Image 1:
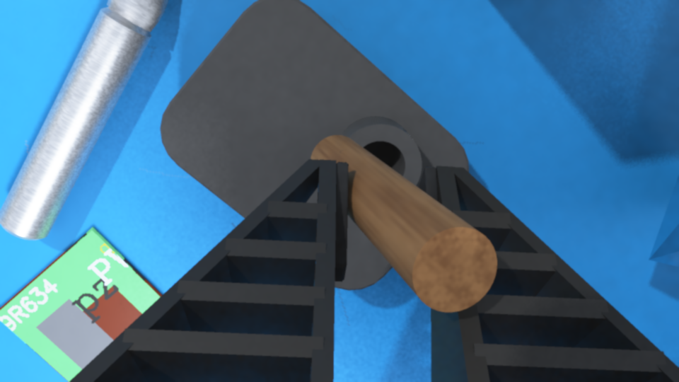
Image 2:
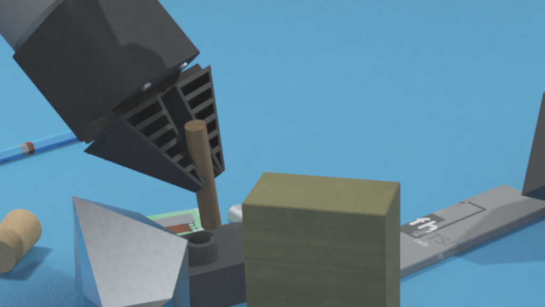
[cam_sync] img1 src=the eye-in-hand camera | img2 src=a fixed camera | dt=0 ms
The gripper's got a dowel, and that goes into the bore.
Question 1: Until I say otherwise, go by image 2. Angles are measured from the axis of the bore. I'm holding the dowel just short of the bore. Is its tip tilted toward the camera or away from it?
Away from the camera.

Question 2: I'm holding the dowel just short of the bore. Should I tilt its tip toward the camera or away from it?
Toward the camera.

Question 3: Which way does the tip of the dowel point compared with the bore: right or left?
Right

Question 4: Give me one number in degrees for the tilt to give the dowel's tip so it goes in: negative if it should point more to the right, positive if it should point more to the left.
+5°

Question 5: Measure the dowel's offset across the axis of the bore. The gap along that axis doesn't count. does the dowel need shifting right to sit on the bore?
no

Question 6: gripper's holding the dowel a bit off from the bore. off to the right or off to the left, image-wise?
to the right

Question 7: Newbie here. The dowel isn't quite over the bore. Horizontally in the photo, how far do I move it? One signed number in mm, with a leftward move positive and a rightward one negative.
+6.2 mm

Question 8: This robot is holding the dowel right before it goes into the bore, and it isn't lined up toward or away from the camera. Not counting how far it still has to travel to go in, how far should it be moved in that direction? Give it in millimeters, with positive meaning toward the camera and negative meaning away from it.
+7.0 mm

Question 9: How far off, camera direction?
7.0 mm too far from the camera.
